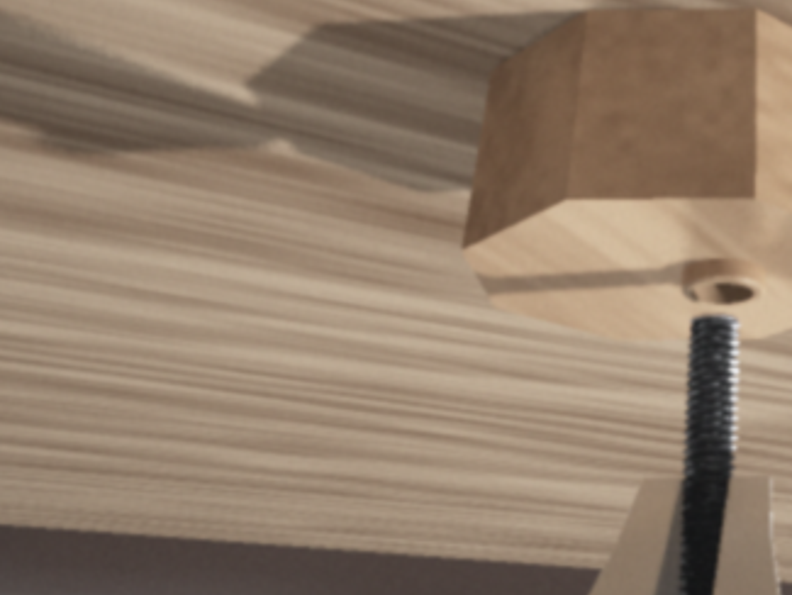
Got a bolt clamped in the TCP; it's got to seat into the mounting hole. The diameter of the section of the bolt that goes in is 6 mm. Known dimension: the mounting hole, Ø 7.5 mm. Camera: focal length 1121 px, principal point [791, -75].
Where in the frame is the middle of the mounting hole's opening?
[723, 294]

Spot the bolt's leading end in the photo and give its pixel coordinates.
[714, 319]

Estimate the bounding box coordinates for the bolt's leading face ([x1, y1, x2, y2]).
[689, 312, 739, 326]

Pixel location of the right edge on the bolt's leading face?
[739, 319]

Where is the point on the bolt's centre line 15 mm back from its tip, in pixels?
[709, 460]

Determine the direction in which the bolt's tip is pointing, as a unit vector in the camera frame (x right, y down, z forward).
[0.00, -0.82, 0.57]

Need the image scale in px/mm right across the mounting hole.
8.5

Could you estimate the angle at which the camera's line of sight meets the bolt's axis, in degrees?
75

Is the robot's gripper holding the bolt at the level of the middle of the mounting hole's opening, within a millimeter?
no

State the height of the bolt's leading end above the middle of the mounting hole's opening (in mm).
3

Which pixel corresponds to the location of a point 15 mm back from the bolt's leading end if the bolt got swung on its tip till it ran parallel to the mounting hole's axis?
[711, 459]

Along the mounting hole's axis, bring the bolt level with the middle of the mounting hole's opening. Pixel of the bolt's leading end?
[715, 294]

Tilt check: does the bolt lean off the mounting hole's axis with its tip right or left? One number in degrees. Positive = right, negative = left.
1
